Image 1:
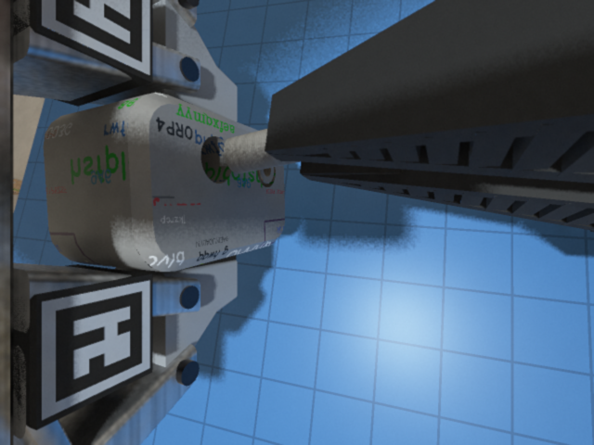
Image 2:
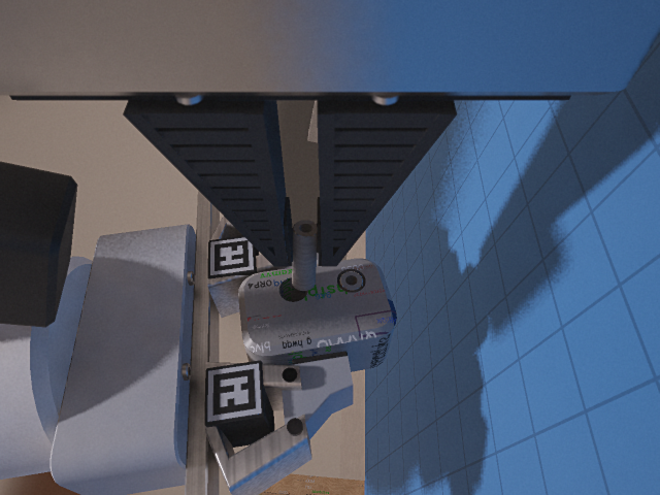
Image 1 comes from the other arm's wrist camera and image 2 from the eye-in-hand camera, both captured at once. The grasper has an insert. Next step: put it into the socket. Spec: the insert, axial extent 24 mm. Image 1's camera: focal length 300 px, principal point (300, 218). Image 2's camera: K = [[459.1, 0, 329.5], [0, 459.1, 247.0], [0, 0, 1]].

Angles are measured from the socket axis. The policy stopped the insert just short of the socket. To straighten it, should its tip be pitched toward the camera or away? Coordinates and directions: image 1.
Its tip should be pitched away from the camera.

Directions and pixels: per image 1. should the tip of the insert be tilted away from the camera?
yes

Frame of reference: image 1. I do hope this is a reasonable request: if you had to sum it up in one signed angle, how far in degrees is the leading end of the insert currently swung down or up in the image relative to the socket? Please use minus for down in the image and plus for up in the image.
-5°

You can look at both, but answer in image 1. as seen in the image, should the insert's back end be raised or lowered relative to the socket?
it should be lowered.

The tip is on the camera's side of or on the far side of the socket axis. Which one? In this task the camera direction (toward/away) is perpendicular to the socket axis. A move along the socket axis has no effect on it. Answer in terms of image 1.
Far side

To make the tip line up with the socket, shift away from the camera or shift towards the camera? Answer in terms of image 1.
Towards
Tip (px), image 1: (234, 156)
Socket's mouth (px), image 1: (217, 160)
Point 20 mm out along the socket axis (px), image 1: (307, 150)
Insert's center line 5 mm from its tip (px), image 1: (255, 151)
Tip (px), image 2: (303, 282)
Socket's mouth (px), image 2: (293, 289)
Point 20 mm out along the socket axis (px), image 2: (291, 251)
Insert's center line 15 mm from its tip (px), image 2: (305, 249)
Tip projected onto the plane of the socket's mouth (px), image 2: (303, 284)
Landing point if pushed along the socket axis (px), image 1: (228, 156)
